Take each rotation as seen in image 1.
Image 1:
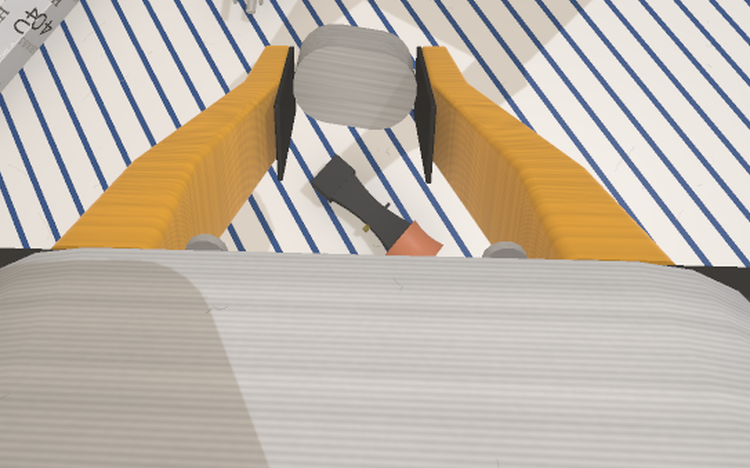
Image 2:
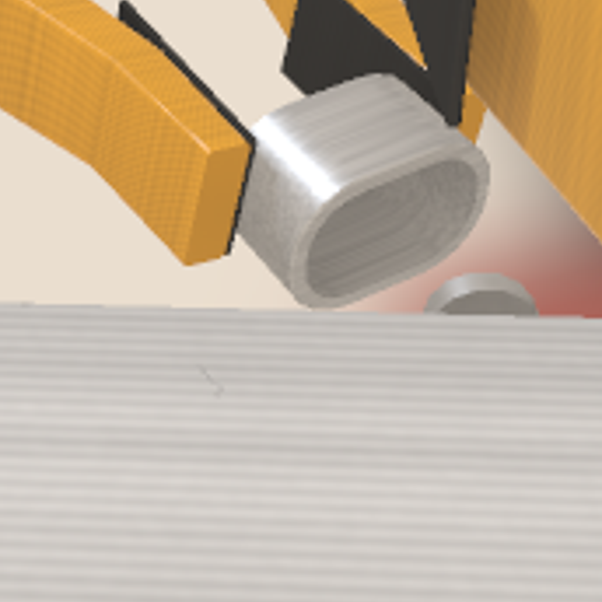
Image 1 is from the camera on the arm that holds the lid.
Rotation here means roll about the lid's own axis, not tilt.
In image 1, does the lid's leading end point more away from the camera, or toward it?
Away
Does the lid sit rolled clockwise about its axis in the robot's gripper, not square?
Yes
